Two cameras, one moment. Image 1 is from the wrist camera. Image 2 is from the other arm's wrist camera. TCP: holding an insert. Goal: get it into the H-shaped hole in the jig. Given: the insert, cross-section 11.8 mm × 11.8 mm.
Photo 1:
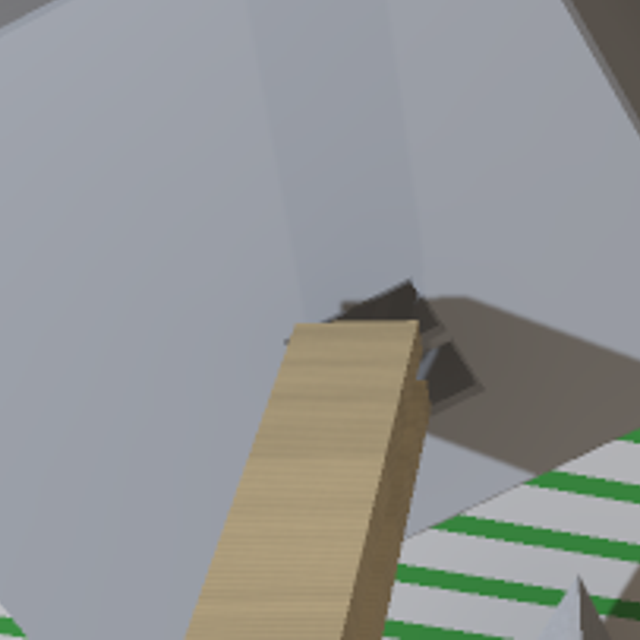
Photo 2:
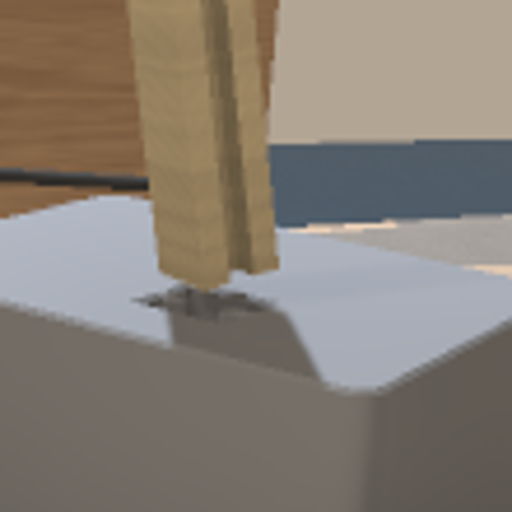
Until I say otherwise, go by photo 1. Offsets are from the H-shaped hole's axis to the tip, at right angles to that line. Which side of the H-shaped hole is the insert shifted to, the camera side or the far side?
The camera side, 2.0 mm.

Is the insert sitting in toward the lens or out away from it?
in
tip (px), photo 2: x=219, y=271
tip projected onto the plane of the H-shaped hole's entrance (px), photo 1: x=371, y=344
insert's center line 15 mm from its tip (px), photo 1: x=328, y=497
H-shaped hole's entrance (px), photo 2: x=205, y=301
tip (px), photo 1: x=364, y=367

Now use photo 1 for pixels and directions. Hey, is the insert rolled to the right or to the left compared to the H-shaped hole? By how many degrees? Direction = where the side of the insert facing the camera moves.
25 degrees right
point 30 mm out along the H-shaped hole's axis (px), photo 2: x=223, y=79

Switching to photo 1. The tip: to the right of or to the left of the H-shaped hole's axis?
left
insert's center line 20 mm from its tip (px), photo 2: x=202, y=126

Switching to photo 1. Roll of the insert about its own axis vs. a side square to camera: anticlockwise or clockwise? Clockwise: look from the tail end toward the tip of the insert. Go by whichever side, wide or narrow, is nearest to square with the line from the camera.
anticlockwise

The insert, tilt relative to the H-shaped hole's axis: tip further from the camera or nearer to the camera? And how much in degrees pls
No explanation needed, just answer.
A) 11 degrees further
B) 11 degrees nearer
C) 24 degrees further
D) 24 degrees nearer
B
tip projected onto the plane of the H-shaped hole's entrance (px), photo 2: x=216, y=298
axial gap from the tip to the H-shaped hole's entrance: 3.8 mm
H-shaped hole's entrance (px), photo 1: x=385, y=365
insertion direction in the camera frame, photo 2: [-0.11, 0.95, 0.30]
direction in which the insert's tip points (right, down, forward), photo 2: [0.07, 0.93, 0.37]
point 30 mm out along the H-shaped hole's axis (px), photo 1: x=322, y=594
